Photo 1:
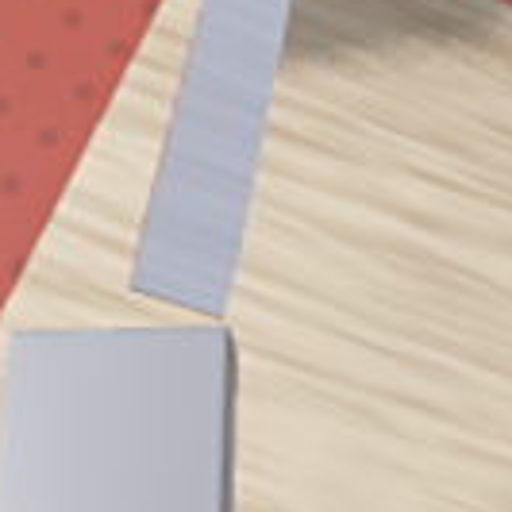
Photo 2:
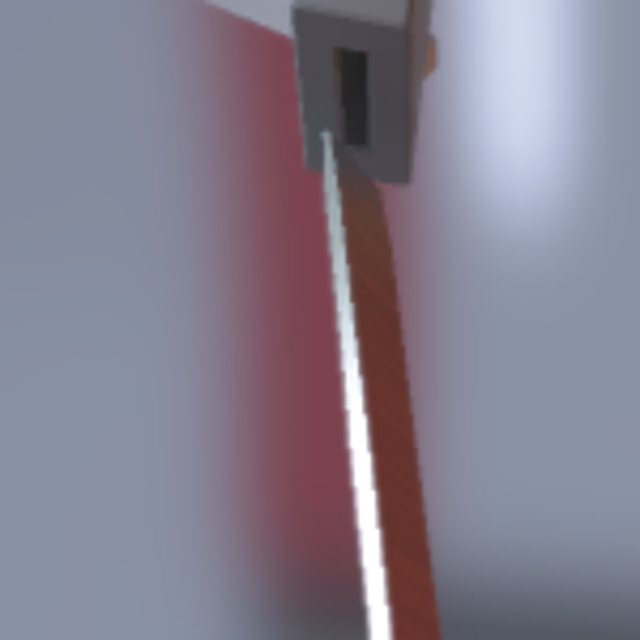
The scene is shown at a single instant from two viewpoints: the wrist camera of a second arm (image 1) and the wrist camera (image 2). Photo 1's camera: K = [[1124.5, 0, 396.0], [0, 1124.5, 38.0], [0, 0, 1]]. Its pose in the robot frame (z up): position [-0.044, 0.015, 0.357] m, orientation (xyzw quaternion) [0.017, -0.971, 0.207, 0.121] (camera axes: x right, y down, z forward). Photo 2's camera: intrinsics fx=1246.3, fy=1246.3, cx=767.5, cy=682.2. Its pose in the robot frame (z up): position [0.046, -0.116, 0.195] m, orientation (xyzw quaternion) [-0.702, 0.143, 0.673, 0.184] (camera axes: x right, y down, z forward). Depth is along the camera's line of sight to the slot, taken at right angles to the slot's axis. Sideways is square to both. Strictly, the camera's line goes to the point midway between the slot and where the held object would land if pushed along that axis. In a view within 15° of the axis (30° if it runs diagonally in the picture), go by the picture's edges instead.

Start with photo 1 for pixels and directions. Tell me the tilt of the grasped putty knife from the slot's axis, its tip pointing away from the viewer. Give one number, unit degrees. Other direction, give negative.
-10
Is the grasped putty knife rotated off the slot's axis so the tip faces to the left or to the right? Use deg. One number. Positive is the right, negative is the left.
-9
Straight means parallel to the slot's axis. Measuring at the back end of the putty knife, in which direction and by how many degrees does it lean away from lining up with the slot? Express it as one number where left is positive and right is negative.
-9°
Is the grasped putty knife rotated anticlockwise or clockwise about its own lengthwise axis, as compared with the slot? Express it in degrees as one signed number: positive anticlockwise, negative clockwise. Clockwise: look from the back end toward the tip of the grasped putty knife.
28
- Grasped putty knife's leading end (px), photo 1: [177, 303]
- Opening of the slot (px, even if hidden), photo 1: [129, 341]
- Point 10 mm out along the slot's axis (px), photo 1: [137, 245]
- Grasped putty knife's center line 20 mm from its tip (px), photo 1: [213, 142]
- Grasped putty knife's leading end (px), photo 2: [352, 162]
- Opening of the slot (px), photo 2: [354, 103]
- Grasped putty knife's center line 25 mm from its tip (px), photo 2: [376, 362]
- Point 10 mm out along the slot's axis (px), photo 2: [344, 170]
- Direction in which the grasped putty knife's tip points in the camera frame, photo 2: [-0.19, -0.94, 0.28]
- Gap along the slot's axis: 3.8 mm
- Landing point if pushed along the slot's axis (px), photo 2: [356, 138]
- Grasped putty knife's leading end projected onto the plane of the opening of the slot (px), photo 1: [174, 340]
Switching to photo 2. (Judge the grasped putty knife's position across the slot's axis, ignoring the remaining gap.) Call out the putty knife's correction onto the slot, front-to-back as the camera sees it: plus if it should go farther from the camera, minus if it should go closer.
-4.4 mm
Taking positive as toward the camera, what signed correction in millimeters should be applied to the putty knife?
+4.4 mm
